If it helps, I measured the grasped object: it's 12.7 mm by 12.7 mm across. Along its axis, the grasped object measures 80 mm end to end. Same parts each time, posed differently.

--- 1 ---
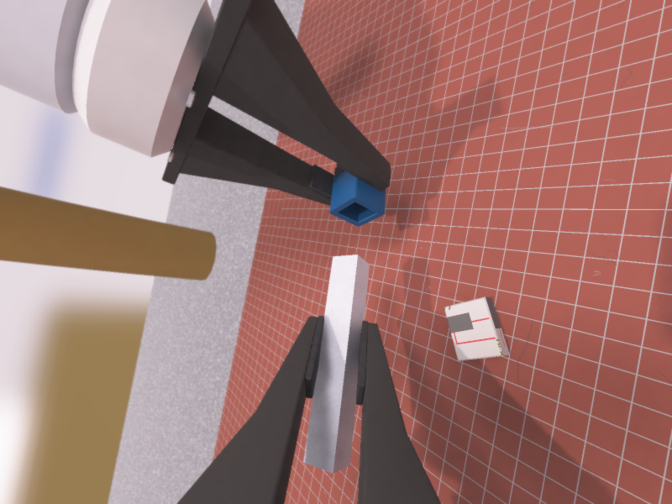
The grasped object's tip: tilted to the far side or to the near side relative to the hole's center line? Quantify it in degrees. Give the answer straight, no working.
2° to the near side

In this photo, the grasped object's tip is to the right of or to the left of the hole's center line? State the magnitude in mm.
0.7 mm left

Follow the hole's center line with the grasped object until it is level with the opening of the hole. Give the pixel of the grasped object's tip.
x=355, y=214

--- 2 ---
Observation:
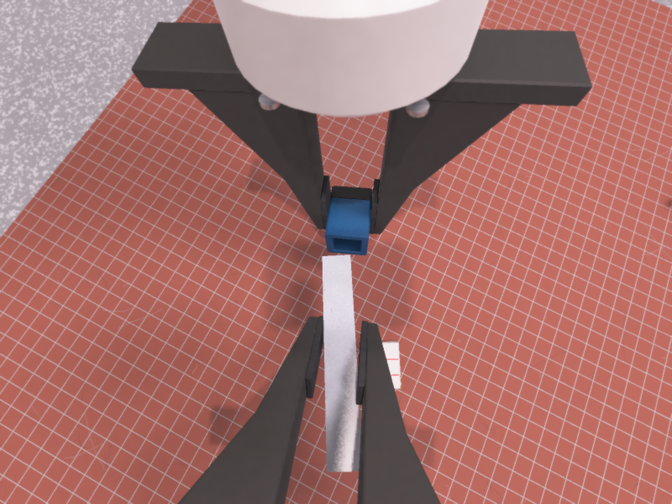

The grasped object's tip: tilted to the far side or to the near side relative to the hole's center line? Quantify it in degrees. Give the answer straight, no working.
0°

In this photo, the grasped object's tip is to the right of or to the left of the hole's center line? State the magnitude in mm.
3.8 mm left

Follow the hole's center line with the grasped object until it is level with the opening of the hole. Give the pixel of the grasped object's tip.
x=338, y=244

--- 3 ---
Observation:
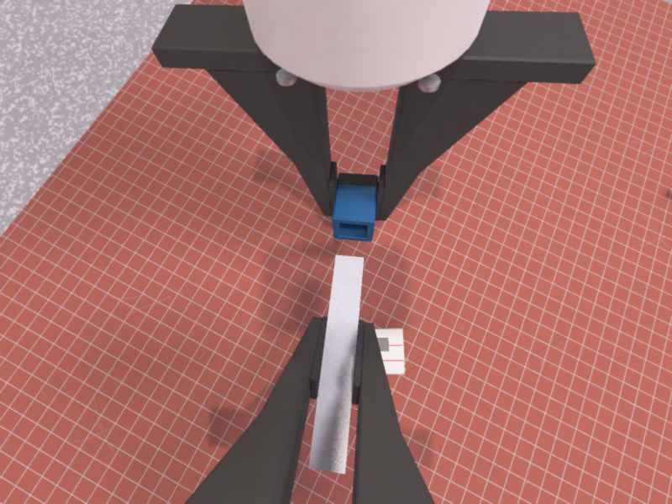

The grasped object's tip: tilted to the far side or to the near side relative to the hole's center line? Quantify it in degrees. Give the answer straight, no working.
0°

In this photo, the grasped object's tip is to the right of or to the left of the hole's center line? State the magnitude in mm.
0.0 mm

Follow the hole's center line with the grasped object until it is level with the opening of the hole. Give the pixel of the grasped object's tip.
x=353, y=231

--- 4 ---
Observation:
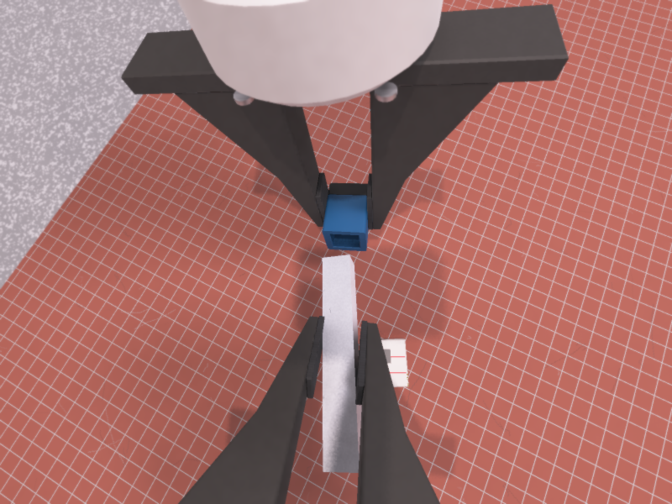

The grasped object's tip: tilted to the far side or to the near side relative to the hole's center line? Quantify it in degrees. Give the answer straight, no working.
1° to the far side

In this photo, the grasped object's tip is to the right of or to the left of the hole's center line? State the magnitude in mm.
2.0 mm left

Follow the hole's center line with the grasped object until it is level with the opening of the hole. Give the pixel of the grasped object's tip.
x=341, y=242
